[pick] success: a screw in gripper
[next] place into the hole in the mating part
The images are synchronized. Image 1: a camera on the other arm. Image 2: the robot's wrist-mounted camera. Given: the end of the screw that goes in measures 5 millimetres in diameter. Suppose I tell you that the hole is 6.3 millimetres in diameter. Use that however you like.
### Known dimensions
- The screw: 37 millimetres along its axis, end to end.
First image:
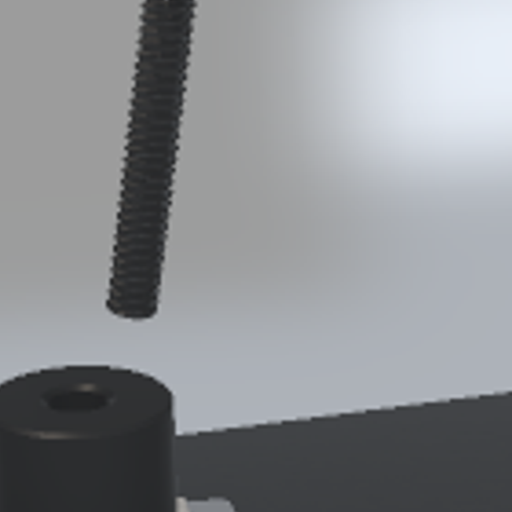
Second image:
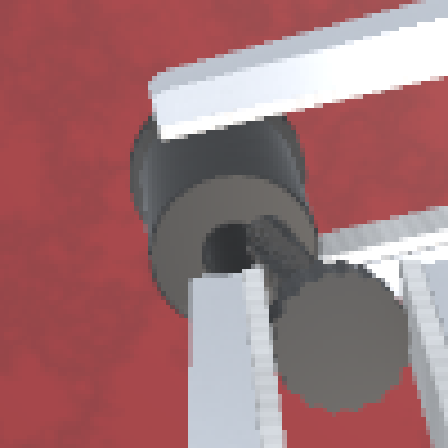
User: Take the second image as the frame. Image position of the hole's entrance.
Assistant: [234, 253]
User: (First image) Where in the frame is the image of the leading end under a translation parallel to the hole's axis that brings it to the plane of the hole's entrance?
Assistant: [135, 407]
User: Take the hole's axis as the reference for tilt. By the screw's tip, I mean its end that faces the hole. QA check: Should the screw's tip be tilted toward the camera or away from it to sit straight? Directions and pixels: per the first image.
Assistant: The tip should be tilted 5° toward the camera.
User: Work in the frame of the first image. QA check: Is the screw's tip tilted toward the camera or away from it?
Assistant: The tip is tilted 5° away from the camera.
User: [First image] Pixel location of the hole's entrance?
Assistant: [77, 397]
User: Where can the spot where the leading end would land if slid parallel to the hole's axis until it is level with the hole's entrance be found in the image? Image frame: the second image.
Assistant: [258, 202]
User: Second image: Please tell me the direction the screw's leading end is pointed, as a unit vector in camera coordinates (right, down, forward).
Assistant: [-0.09, -0.05, 0.99]
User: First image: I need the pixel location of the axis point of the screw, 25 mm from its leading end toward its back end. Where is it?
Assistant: [163, 50]
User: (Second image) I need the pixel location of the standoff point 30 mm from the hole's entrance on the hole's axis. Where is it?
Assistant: [262, 380]
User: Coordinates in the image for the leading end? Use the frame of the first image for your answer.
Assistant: [131, 310]
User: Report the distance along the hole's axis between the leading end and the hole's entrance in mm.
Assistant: 10 mm
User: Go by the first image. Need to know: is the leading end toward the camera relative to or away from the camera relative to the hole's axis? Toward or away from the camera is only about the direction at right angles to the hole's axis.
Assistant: Toward
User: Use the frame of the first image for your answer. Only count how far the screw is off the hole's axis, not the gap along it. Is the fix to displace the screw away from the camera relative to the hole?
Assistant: Yes
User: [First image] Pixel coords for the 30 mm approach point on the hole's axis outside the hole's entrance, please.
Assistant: [62, 98]
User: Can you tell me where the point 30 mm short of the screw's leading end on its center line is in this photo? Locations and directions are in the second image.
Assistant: [325, 318]
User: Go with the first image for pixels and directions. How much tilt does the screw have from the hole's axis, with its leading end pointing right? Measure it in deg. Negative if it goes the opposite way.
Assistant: -8
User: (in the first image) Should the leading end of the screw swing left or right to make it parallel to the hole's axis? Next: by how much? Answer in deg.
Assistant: Right, 8°
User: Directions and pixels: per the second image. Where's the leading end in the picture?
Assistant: [268, 237]
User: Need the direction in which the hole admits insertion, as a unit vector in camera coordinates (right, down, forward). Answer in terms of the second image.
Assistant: [-0.03, -0.20, 0.98]
